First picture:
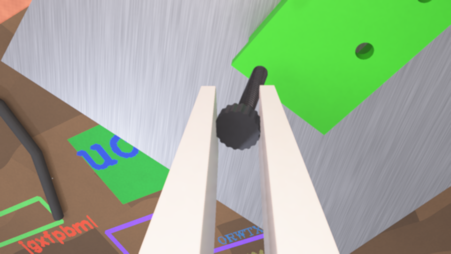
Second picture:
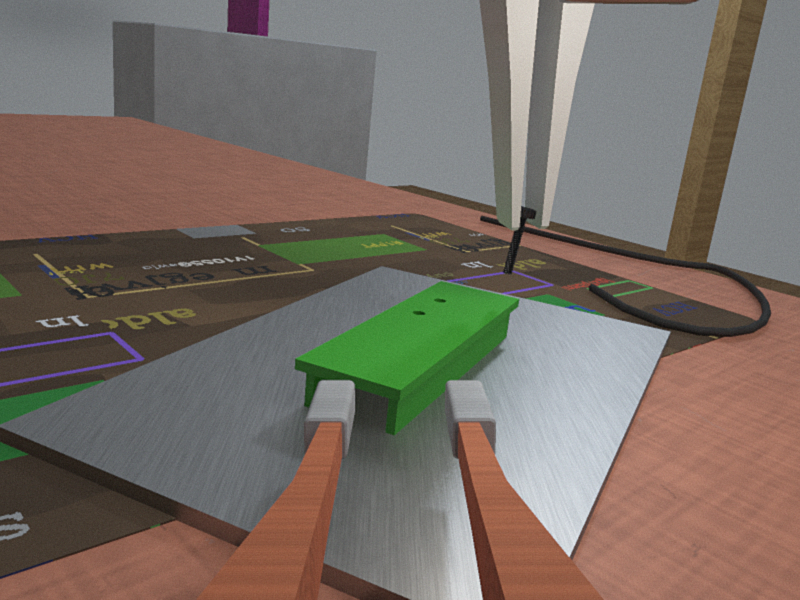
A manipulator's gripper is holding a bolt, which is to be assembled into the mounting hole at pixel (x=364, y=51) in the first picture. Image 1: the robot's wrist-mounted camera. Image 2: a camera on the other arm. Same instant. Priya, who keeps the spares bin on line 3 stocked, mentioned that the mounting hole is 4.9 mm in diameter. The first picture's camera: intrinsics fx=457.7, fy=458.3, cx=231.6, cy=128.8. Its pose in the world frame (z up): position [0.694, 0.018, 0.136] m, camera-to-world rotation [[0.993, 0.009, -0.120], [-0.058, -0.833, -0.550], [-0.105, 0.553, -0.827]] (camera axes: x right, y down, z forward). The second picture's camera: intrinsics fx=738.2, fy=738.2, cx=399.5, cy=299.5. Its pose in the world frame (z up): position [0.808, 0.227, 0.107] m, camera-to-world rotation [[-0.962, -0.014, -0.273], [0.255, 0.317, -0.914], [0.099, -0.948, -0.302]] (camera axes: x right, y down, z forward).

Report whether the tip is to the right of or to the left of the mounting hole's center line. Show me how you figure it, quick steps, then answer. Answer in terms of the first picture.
Tip at x=260, y=72, mounting hole at x=364, y=51
Gap along the axis ≈ 11.9 mm
Pushed straight in, it lands at x=262, y=52
Its miss has a component of 101.5 px to the left
Scale that way ≈ 3.81 px/mm
Offset = 101.5 / 3.81 = 26.6 mm
Answer: Left
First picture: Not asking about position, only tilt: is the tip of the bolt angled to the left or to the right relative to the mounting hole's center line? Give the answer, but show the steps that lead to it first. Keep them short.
Tip at x=260, y=72
20 mm back along its center line: x=243, y=114
If it were straight, that would be at x=255, y=114
The difference has a component of 11.5 px to the left
At about 4.63 px/mm, that's 11.5 / 4.63 = 2.5 mm
Its rear end leans asin(2.5 / 20) = 7° that way, so its tip points to the right
Answer: Right
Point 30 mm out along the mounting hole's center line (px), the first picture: x=383, y=110
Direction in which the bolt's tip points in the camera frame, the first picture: [0.23, -0.55, 0.80]
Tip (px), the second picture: x=507, y=273
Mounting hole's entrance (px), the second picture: x=440, y=300
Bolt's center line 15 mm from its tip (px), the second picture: x=517, y=236
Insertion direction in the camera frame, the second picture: [-0.10, 0.95, 0.30]
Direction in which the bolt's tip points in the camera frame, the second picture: [-0.22, 0.94, 0.26]
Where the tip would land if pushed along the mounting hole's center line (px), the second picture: x=503, y=301
